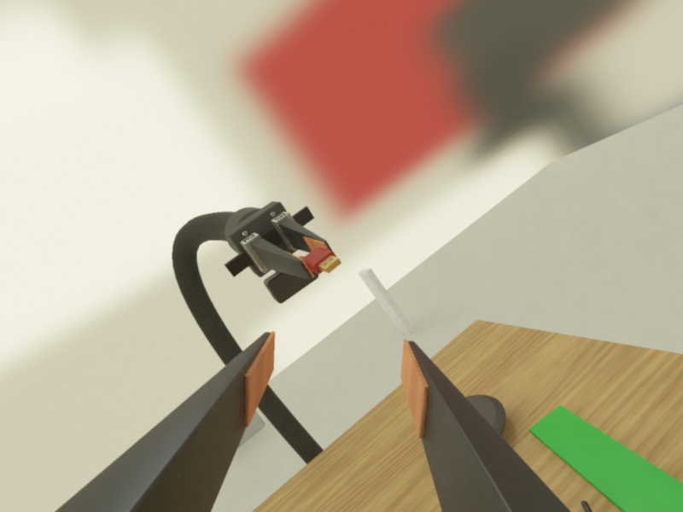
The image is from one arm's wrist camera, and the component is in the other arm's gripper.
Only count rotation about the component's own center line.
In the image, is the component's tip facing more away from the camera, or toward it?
Toward
